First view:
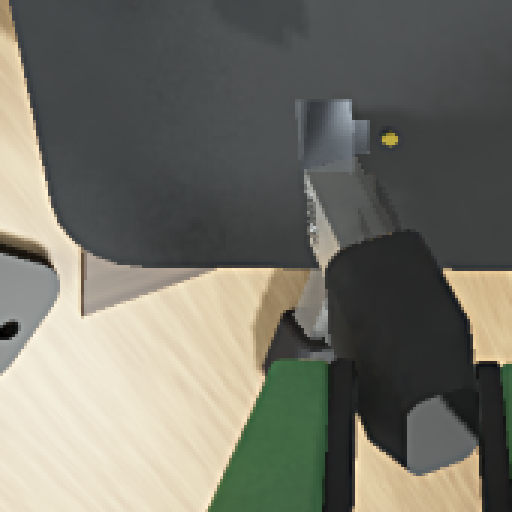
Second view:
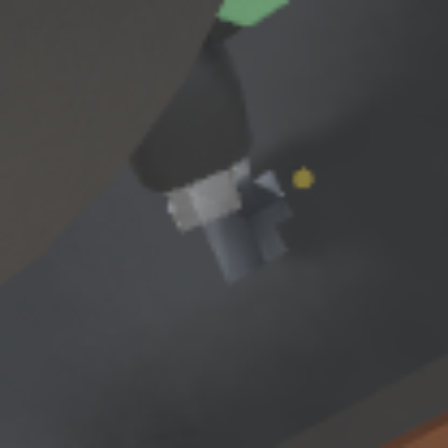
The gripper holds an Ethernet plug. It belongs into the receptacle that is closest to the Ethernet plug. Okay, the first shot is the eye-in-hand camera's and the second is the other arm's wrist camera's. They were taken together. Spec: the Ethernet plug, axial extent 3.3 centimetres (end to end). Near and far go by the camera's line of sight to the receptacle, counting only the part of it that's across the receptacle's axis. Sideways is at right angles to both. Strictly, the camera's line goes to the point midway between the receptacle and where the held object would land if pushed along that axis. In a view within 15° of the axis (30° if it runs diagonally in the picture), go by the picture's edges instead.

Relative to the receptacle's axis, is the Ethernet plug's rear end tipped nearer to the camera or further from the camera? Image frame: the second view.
Nearer
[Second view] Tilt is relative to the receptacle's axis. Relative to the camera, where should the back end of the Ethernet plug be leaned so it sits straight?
Away from the camera
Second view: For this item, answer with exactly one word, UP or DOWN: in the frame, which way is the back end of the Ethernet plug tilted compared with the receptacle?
UP
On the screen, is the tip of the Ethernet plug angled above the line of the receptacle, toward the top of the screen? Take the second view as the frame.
No
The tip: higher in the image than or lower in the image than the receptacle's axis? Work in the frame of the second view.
Higher
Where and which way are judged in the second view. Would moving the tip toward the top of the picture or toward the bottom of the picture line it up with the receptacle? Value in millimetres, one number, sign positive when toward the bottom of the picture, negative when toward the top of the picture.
2
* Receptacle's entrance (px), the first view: (325, 137)
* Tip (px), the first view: (332, 197)
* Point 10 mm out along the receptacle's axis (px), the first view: (321, 192)
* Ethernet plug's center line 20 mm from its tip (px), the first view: (392, 324)
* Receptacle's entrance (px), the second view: (235, 219)
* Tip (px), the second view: (190, 173)
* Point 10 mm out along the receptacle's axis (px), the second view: (193, 199)
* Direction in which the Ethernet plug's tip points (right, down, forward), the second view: [0.23, 0.38, 0.90]
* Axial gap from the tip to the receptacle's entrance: 12 mm
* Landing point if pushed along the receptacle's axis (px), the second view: (242, 200)
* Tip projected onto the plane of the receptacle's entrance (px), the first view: (337, 128)
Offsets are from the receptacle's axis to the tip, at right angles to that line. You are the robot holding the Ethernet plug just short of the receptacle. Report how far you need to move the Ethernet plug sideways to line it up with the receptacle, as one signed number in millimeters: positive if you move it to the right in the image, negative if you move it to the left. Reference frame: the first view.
-1 mm
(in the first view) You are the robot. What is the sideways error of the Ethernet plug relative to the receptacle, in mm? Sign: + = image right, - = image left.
+1 mm
